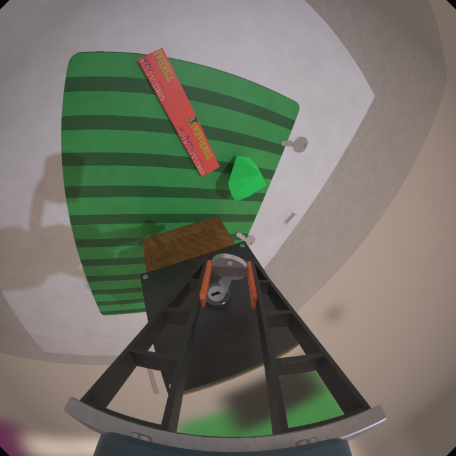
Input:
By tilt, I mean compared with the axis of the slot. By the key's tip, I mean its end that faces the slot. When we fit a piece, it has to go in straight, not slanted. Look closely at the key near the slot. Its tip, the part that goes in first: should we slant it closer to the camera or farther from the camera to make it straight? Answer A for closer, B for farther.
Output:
A
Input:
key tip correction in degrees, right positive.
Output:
9.9
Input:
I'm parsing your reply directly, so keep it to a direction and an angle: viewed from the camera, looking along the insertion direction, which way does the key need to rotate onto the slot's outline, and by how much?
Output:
counterclockwise 35.4°
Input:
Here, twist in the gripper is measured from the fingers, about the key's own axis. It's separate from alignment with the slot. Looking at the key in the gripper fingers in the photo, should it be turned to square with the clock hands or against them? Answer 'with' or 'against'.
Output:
against
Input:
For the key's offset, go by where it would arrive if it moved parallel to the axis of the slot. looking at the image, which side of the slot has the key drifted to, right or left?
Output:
right
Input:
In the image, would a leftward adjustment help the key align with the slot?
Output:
Yes
